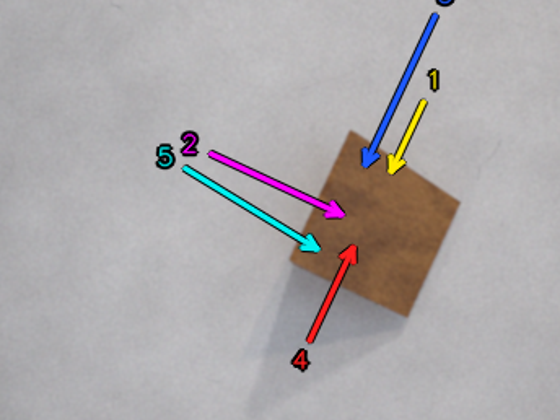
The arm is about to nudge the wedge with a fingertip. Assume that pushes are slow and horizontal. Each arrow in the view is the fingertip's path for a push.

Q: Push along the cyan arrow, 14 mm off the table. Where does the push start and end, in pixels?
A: From (185, 168) to (316, 248)

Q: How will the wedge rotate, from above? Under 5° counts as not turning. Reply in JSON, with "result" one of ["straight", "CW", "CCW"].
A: {"result": "CCW"}
